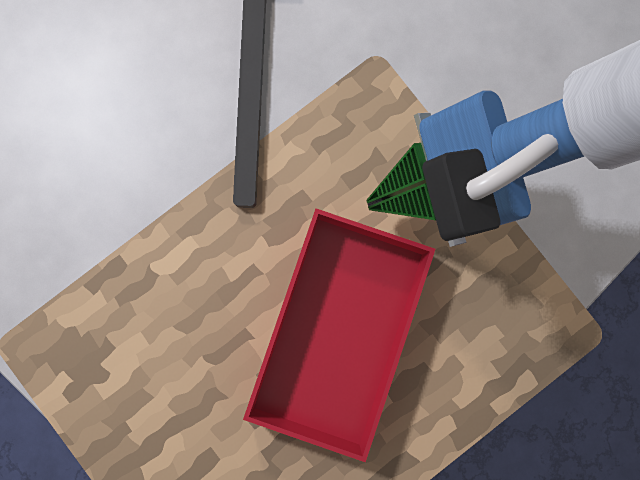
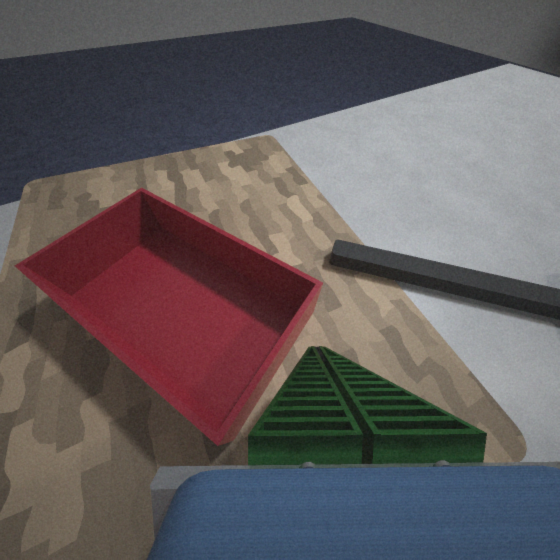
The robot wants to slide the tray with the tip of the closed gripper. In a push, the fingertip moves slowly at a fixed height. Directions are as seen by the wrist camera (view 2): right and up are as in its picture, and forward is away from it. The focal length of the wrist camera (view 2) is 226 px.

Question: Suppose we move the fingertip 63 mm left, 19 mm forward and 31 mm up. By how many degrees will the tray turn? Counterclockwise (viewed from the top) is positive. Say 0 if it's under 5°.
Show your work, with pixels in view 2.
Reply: The push goes from [316, 358] to [222, 304].
In view 2, it goes mostly left.
The center of mass is at [182, 296]. Projected to the push's height, it's at [170, 278].
The push's line passes through the center of mass.
Pushing left, through the center of mass, slides it with almost no turn.
Answer: 0

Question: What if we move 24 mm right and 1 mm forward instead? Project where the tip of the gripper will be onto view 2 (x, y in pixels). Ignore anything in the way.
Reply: [355, 358]

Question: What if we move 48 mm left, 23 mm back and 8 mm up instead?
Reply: [230, 357]

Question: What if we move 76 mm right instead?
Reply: [439, 358]

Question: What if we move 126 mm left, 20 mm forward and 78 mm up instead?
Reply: [134, 238]
